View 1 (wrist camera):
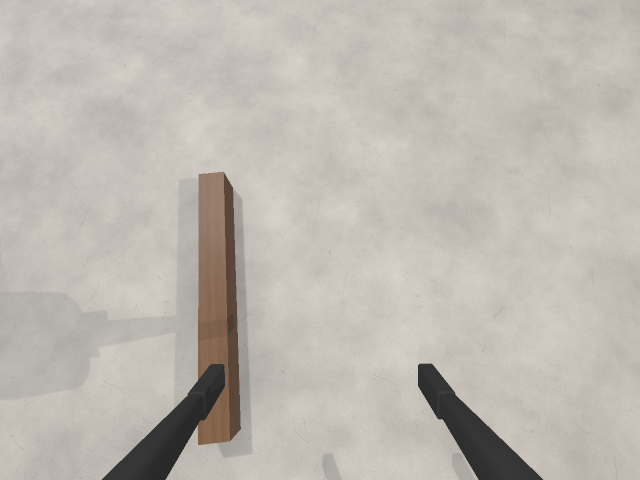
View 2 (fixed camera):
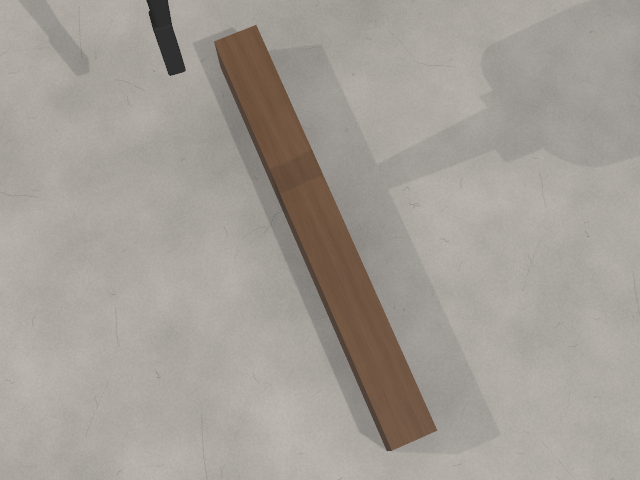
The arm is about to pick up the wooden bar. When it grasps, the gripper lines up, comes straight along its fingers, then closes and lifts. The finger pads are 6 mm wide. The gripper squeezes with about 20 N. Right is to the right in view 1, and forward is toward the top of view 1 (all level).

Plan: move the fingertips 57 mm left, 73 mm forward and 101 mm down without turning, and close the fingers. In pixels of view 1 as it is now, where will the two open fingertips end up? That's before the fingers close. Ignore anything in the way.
(194, 251) and (289, 251)

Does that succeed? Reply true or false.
true

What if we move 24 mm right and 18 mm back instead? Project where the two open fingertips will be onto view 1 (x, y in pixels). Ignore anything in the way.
(290, 432) and (492, 432)

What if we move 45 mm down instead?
(251, 365) and (391, 365)

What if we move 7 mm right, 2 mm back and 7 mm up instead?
(239, 383) and (444, 382)

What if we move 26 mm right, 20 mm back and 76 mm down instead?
(307, 398) and (429, 398)

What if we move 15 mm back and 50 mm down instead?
(251, 398) and (391, 397)
